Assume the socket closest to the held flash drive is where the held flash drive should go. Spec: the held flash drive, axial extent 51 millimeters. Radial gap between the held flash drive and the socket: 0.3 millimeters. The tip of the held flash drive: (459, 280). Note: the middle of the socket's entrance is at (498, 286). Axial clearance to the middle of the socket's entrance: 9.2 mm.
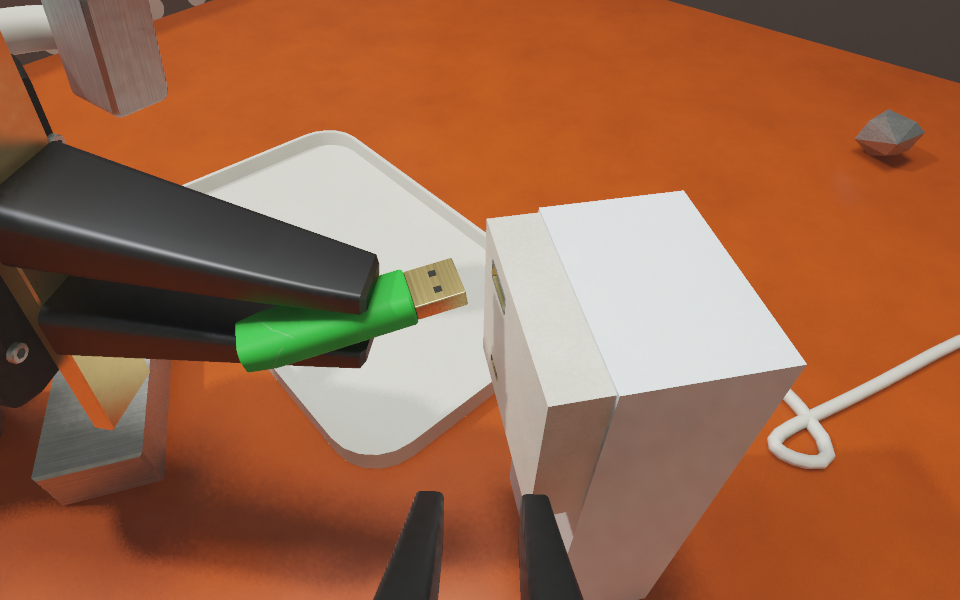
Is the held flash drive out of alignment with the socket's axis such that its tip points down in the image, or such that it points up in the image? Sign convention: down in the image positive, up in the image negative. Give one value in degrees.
-9

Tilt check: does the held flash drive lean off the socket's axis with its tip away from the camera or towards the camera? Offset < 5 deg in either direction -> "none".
none

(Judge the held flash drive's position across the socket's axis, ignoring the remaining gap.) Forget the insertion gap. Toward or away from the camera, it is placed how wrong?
Too much toward the camera

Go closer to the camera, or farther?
Farther.
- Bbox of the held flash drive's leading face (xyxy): [451, 256, 468, 304]
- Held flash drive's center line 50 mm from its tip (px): (246, 346)
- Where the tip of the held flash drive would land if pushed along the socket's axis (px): (498, 275)
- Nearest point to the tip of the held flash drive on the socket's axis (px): (460, 292)
